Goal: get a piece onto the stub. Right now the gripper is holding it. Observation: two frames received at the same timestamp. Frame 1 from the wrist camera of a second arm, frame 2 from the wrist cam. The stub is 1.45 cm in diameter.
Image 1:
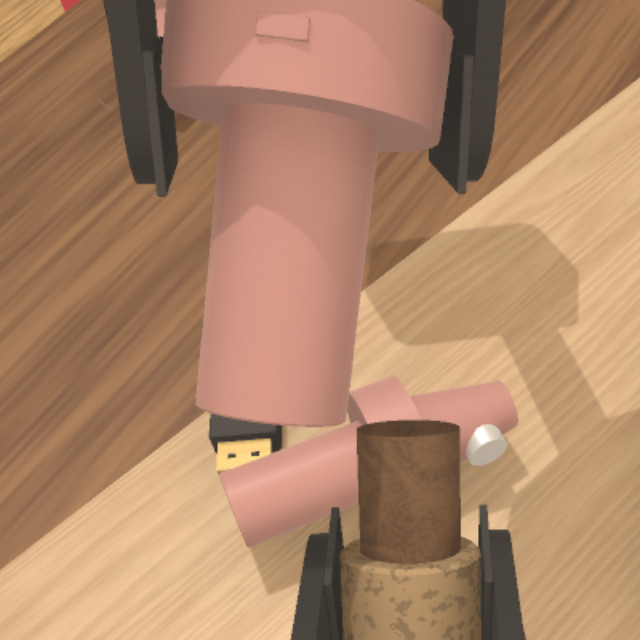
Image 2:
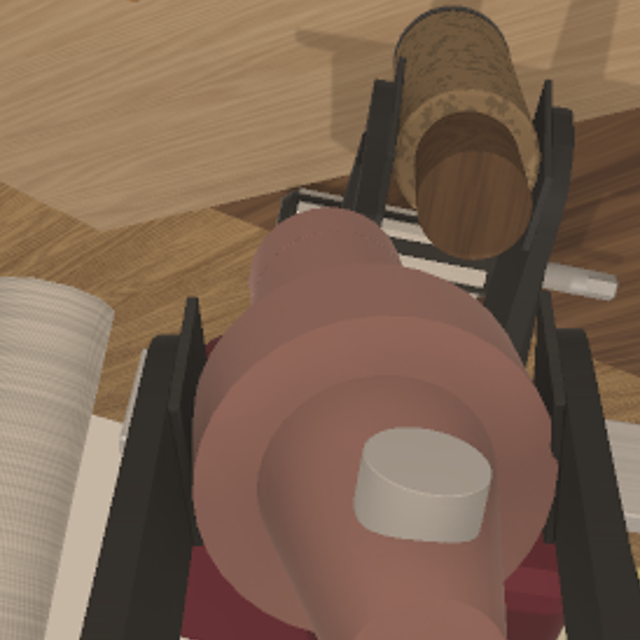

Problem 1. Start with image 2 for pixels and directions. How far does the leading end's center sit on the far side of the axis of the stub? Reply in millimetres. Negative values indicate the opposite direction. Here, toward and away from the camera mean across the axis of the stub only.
8
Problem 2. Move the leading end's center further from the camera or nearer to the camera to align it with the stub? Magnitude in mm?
8 mm nearer
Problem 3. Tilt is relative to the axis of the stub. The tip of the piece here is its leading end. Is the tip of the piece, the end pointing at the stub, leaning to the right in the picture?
No
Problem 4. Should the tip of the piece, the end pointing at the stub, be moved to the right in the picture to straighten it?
Yes
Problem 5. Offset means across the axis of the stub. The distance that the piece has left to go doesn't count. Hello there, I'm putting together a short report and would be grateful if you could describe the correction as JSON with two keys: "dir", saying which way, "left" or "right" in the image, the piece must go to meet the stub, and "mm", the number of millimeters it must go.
{"dir": "right", "mm": 19}
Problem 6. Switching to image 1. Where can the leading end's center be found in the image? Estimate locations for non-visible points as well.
(271, 413)
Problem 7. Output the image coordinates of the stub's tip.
(408, 427)
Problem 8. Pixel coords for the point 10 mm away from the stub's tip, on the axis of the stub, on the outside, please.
(406, 356)
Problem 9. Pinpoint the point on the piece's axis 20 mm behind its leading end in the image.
(288, 254)
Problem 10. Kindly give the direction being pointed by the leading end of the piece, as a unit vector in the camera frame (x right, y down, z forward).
[-0.13, 0.98, 0.18]
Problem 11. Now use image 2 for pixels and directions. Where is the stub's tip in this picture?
(474, 206)
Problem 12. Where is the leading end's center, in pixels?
(325, 278)
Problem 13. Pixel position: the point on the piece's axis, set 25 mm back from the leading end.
(348, 370)
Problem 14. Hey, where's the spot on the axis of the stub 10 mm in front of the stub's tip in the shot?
(478, 235)
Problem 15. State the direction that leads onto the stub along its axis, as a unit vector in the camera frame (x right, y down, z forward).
[0.04, -0.34, 0.94]
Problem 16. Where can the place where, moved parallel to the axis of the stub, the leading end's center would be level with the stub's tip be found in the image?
(326, 266)
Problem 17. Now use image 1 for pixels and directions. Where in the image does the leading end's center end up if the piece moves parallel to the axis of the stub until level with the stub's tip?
(273, 443)
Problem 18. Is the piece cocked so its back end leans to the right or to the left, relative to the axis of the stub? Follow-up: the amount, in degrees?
9° right
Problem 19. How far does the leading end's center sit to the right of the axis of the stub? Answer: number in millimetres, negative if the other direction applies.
-18
